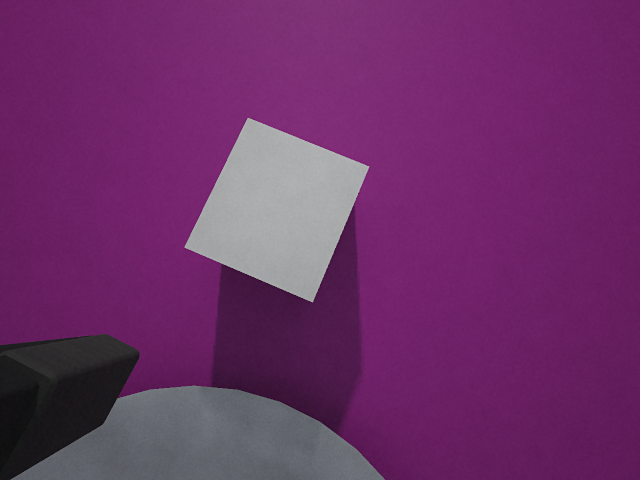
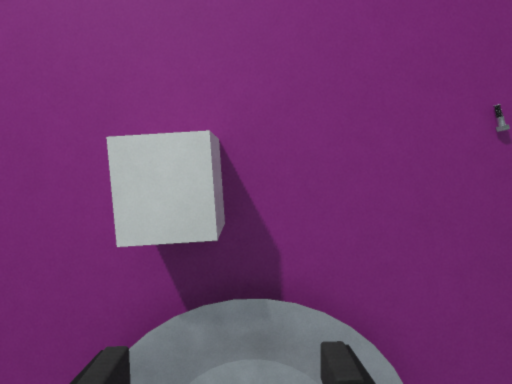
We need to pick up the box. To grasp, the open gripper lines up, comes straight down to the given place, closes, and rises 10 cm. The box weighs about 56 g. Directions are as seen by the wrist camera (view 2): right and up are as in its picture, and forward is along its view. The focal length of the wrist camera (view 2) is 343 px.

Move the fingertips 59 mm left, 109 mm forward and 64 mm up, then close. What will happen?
A finger hits the box on the way in.
